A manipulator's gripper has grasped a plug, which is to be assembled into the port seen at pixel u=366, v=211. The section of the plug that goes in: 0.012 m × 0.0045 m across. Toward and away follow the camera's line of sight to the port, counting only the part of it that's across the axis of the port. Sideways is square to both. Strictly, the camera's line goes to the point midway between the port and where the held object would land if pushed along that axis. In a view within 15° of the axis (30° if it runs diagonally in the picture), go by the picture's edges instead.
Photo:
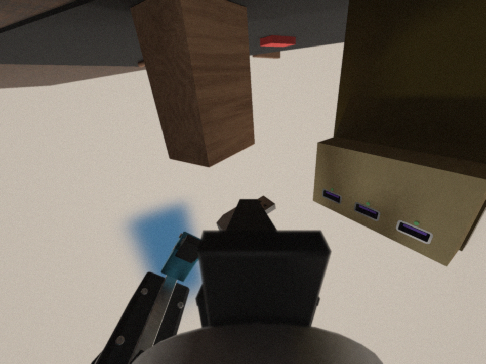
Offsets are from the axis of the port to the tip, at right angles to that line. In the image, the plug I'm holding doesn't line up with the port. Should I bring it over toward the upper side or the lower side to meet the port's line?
lower
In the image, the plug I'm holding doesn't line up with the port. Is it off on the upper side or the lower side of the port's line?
upper
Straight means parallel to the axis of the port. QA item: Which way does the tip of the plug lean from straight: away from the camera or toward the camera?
The tip leans 8° toward the camera.
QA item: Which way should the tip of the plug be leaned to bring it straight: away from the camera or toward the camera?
The tip should be leaned 8° away from the camera.
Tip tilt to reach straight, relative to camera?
8° away from the camera.
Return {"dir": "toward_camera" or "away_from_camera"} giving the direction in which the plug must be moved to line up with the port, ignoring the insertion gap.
{"dir": "toward_camera"}
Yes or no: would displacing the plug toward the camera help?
Yes
